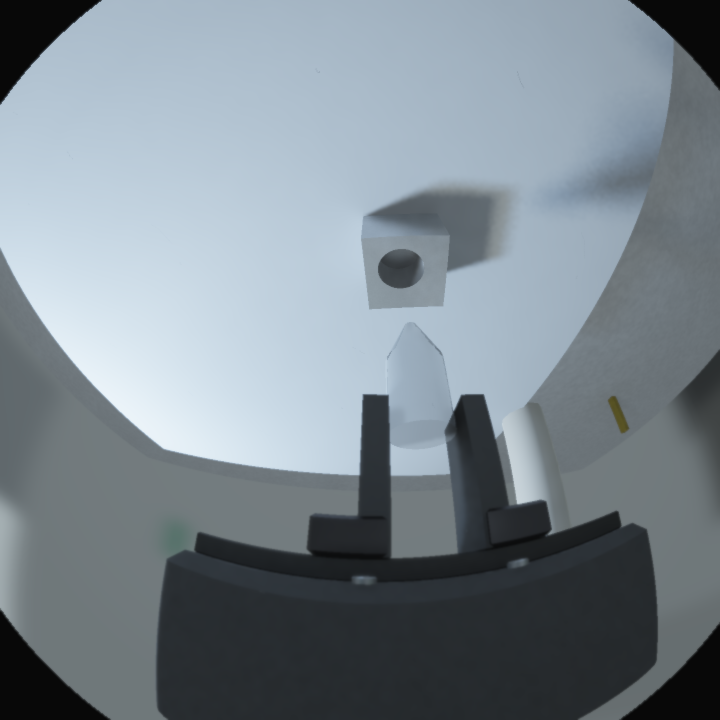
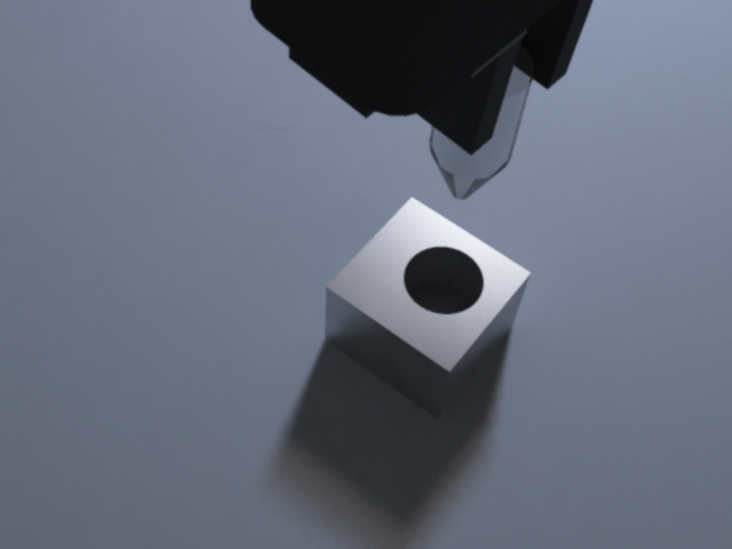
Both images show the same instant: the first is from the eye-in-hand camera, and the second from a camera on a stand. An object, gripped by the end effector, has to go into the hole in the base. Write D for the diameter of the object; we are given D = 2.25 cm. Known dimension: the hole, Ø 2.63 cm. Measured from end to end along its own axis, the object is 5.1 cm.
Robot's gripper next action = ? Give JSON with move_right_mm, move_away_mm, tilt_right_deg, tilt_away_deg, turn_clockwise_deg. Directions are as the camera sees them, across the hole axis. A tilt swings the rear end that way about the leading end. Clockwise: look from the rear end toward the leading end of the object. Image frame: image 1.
{"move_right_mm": -0.5, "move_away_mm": -0.4, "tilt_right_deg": 0, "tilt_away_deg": 0, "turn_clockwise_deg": 0}
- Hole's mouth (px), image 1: [401, 269]
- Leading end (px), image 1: [410, 326]
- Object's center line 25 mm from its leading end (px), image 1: [415, 372]
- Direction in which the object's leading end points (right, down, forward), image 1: [0.03, -0.75, 0.66]
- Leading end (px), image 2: [460, 191]
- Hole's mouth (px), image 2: [443, 279]
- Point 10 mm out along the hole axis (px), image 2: [447, 262]
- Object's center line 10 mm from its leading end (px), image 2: [465, 169]
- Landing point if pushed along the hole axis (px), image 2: [442, 280]
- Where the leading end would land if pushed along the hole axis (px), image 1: [402, 269]
